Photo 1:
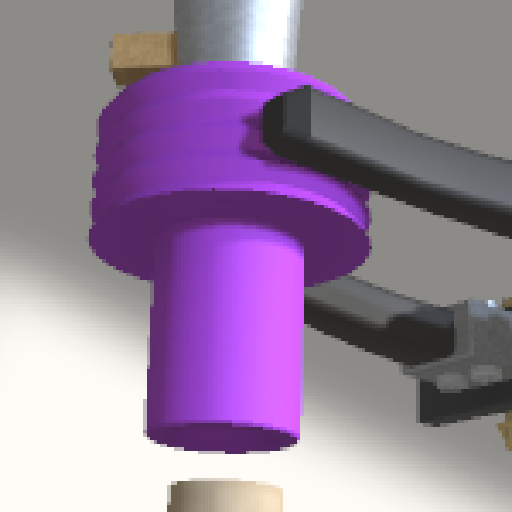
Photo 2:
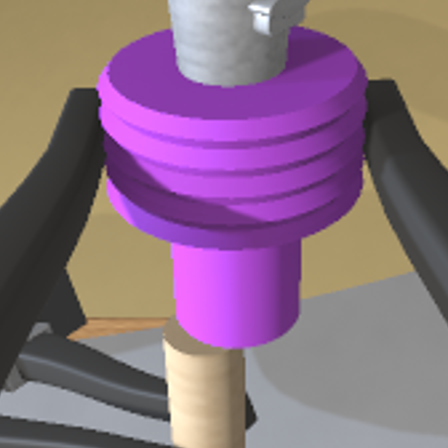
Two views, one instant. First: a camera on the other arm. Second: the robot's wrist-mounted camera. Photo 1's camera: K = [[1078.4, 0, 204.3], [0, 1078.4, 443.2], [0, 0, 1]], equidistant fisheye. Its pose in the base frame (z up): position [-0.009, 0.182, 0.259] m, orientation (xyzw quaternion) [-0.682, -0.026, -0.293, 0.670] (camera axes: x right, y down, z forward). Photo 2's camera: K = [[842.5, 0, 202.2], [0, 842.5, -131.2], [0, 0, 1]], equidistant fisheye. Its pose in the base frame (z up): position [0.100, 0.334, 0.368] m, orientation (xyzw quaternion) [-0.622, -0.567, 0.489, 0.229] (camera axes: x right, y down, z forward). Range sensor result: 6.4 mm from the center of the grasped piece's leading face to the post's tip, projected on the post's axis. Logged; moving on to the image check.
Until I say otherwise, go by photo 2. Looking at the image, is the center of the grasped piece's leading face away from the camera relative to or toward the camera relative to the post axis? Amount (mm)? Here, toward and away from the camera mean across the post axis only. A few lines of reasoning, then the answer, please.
Photo 2: leading end at (238, 309), post at (203, 330)
Photo 1: leading end at (222, 439), post at (226, 488)
Let g be the gap along the axis, d the offset away from photo 2's camera, and s the offset to the right in photo 2
s ≈ 5.1 mm
In photo 2 it looks 2.7 mm out along the axis: 0.75 g + 0.66 d - 0.02 s = 2.7
In photo 1 it looks -0.6 mm across the axis (right is positive): -0.8 d - 0.6 s = -0.6
Solving: g = 6.4 mm, d = -3.1 mm
Final answer: 3.1 mm toward

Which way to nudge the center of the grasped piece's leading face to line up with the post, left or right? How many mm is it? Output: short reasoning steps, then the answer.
Leading end at (238, 309), post at (203, 330)
Gap along the axis ≈ 6.4 mm
Pushed straight on, it lands at (238, 341)
Its miss has a component of 34.8 px right
Scale that way ≈ 6.82 px/mm
Offset = 34.8 / 6.82 = 5.1 mm
Final answer: 5.1 mm left
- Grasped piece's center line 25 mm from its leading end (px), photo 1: (229, 230)
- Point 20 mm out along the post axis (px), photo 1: (232, 307)
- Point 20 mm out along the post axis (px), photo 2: (198, 223)
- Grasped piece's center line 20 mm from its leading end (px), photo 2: (235, 195)
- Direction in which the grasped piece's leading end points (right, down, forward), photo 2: [0.04, 0.98, 0.18]
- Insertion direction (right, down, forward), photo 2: [0.04, 0.98, 0.18]
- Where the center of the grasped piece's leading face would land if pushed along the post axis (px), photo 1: (220, 496)
